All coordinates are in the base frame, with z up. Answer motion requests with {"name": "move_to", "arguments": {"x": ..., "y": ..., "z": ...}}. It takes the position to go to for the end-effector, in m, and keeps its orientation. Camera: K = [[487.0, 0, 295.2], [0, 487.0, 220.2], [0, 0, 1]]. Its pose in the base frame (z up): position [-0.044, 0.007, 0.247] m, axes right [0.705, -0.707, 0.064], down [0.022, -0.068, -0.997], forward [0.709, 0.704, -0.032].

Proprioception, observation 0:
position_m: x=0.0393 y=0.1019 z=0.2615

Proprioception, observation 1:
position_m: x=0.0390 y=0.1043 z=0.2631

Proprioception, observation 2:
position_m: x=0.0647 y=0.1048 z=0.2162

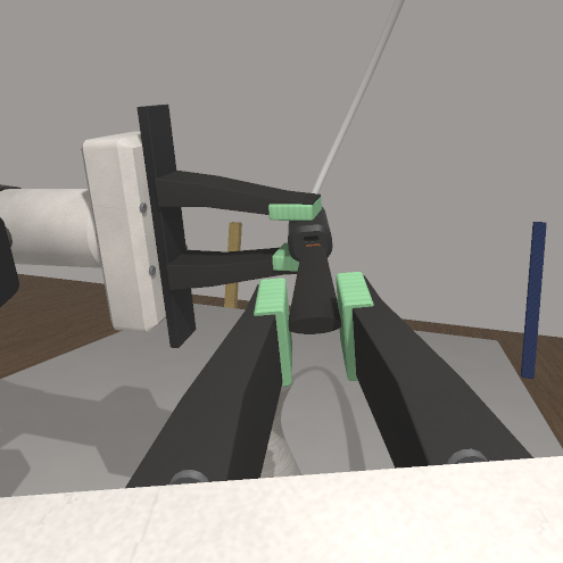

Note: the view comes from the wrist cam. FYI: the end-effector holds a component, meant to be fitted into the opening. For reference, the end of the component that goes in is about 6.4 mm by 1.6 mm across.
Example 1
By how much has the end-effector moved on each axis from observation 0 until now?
x=0.0254 y=0.0029 z=-0.0453
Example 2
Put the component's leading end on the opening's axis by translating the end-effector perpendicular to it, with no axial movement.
{"name": "move_to", "arguments": {"x": 0.0648, "y": 0.1052, "z": 0.2145}}
